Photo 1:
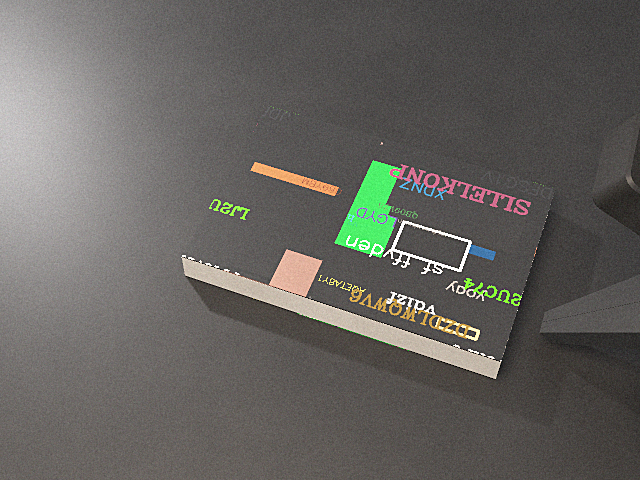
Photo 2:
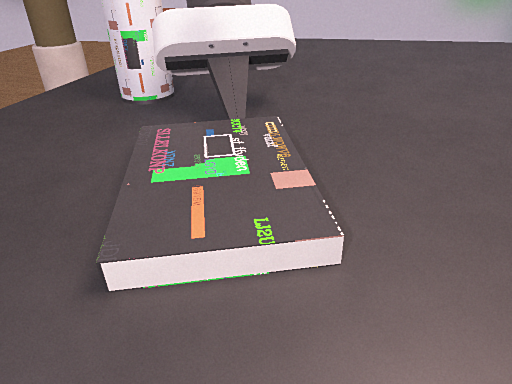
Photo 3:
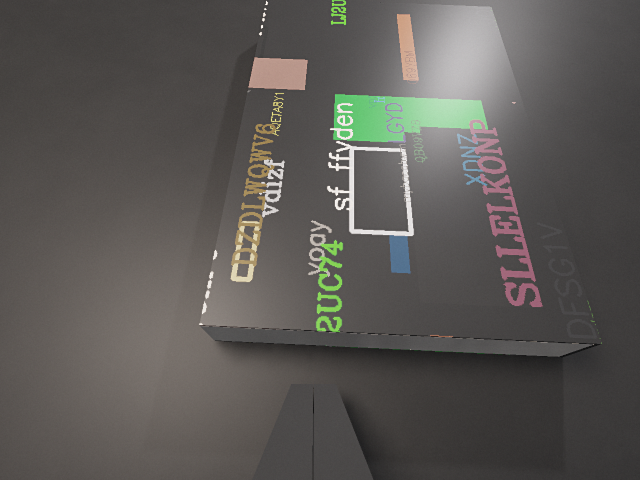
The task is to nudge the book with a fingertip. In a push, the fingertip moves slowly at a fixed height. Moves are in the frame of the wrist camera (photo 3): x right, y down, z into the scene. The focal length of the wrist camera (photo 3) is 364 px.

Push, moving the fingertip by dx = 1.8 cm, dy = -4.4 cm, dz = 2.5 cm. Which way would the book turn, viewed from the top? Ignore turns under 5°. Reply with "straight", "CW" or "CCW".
straight

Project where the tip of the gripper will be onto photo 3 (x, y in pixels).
(361, 252)
